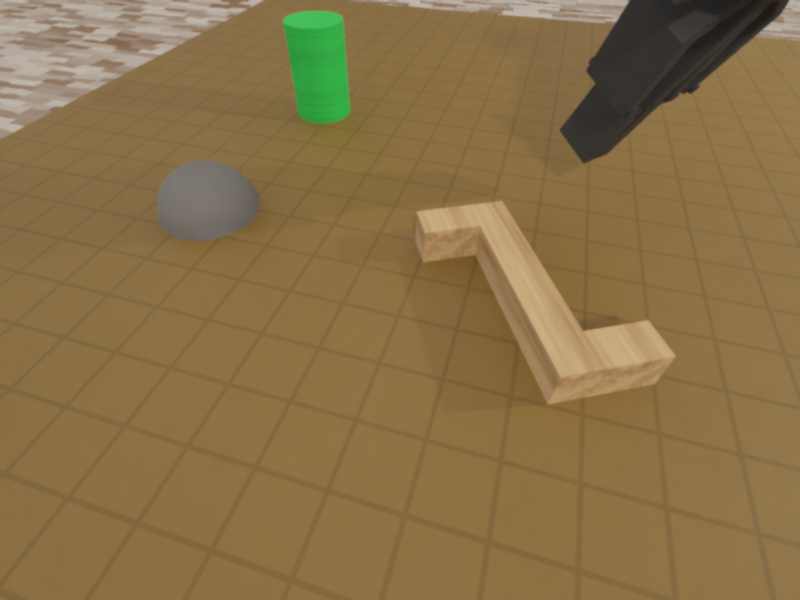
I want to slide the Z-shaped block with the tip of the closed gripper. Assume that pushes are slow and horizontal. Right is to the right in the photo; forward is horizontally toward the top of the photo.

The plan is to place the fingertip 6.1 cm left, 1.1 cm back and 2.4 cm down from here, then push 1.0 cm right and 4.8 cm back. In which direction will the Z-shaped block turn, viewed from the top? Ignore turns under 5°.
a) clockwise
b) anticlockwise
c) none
c
